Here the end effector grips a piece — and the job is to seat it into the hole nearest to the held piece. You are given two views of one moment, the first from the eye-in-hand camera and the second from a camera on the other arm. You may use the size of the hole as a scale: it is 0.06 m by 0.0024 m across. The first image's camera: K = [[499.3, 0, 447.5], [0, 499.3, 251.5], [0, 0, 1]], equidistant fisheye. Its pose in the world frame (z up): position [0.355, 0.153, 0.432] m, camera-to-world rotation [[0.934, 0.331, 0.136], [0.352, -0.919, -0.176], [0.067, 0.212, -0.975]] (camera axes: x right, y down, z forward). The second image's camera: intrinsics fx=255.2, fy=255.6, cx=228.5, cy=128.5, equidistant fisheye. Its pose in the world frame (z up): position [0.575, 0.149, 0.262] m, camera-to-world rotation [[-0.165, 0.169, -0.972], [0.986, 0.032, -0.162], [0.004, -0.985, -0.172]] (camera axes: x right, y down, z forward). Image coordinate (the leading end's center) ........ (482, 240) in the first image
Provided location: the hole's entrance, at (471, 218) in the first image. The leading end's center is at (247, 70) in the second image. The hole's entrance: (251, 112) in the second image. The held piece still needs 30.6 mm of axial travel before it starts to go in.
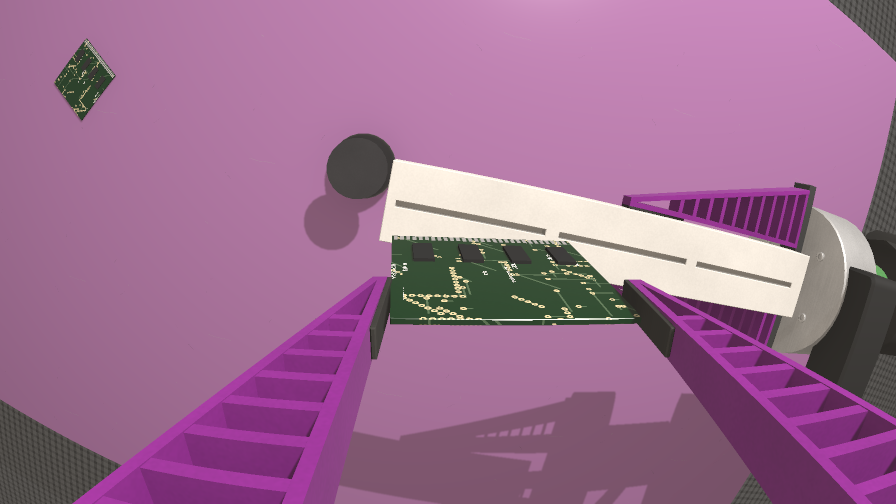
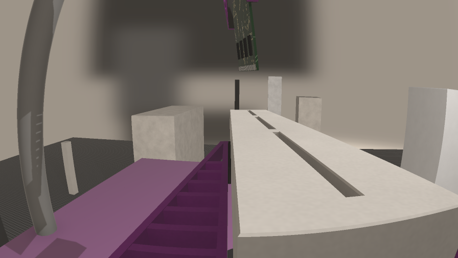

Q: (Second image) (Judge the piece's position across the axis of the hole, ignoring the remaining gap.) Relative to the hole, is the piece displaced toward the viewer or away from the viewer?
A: Toward the viewer
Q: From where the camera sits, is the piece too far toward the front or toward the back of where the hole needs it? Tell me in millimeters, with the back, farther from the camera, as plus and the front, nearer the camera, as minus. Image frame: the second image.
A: -2 mm
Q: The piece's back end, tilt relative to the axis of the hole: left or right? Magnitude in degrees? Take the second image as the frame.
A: 6 degrees left
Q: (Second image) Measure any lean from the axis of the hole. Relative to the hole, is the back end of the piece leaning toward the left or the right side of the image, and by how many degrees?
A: Toward the left side, 6 degrees
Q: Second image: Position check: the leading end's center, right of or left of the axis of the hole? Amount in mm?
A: 3 mm left
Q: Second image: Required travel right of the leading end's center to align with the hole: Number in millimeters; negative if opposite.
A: +3
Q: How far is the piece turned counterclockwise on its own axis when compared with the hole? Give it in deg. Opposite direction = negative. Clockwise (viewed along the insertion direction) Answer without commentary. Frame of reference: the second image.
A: +8
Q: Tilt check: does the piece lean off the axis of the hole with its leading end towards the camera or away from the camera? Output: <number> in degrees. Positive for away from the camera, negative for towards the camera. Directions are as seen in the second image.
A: +6
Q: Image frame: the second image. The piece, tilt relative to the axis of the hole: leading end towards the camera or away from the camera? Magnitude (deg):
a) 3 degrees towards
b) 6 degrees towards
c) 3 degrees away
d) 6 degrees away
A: d
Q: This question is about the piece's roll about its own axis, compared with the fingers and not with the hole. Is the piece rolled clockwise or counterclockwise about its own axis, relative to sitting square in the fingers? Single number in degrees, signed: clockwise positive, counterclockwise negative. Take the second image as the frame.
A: +3
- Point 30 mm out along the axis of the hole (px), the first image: (478, 230)
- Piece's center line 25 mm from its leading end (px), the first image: (496, 267)
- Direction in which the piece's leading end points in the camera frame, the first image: [-0.10, -0.33, 0.94]
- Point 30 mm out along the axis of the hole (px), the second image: (251, 72)
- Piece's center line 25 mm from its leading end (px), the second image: (243, 37)
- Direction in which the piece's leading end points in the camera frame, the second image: [0.11, 0.97, 0.22]
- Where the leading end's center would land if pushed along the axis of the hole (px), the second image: (247, 112)
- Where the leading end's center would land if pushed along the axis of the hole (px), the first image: (474, 225)
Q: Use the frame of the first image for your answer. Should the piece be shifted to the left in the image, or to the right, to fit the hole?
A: It should be shifted to the left.
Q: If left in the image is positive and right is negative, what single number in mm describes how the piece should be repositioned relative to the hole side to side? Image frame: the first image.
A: +1 mm
